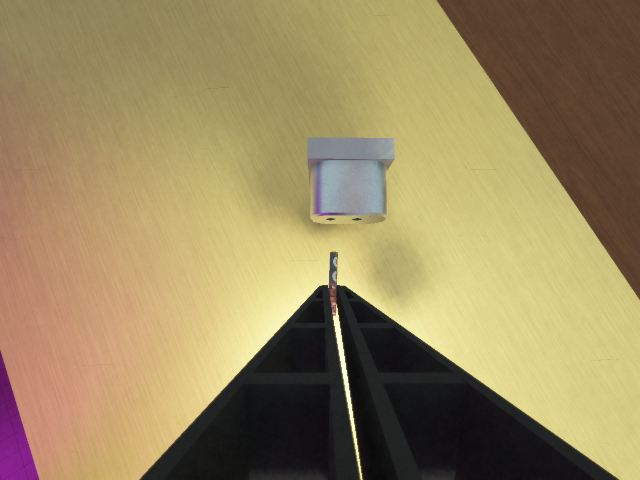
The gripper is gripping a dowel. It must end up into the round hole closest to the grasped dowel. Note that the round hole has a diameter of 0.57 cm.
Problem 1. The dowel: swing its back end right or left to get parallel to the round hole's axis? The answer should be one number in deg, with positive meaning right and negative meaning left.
2
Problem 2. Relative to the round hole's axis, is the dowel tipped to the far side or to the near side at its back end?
Near side
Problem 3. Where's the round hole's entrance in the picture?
[330, 219]
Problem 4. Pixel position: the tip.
[333, 252]
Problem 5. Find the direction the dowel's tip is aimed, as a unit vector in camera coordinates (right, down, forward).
[0.06, -0.92, 0.38]
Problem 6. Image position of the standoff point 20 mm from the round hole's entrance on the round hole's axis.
[330, 253]
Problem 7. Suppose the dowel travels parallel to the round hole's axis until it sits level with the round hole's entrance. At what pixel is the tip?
[333, 219]
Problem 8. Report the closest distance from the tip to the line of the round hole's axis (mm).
2 mm
